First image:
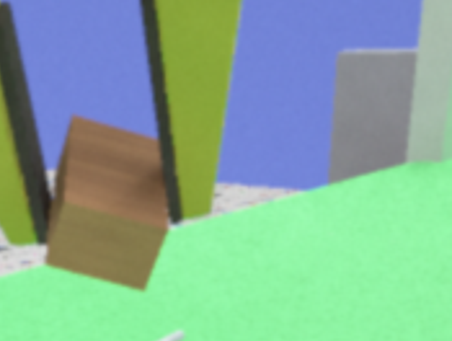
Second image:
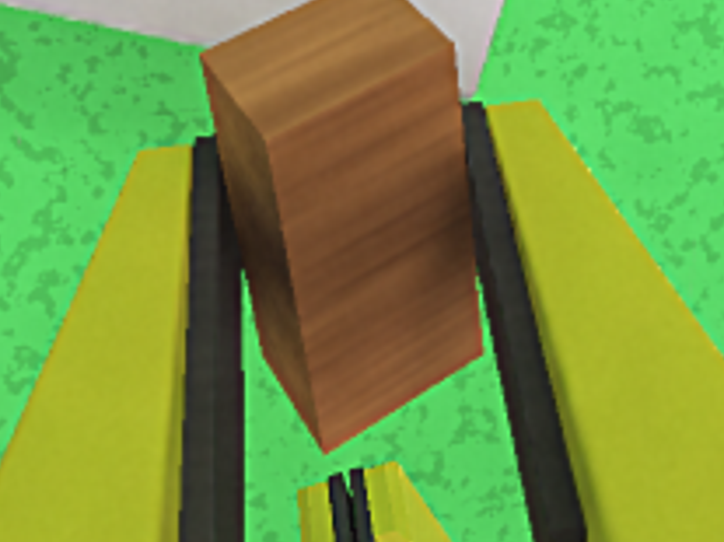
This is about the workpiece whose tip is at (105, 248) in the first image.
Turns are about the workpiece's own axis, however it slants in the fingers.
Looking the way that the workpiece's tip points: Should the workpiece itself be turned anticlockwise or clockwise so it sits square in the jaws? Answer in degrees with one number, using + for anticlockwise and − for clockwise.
-27
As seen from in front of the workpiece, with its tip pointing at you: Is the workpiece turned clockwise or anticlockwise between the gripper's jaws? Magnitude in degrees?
27 degrees clockwise
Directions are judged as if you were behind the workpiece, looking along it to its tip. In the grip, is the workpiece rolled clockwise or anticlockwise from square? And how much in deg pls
27 degrees anticlockwise
